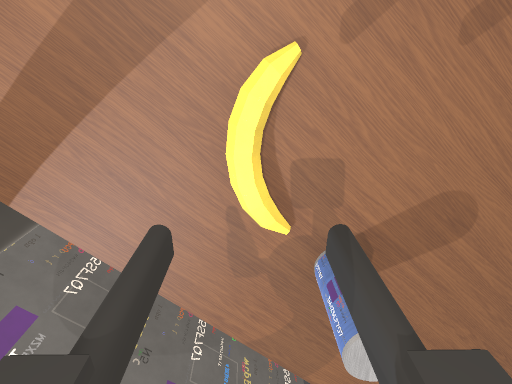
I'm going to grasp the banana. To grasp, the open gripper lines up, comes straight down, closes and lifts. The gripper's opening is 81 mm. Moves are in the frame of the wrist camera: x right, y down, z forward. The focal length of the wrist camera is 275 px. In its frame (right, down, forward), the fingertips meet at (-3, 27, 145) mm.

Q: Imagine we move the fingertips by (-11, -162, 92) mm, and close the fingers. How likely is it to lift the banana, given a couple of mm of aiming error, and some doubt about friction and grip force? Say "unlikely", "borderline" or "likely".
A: unlikely

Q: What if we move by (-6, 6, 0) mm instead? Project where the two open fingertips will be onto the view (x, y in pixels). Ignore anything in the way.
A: (161, 254) and (314, 254)

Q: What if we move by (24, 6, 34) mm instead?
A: (225, 241) and (349, 241)

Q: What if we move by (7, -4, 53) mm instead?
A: (204, 223) and (316, 223)

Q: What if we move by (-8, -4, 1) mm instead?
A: (159, 233) and (311, 233)
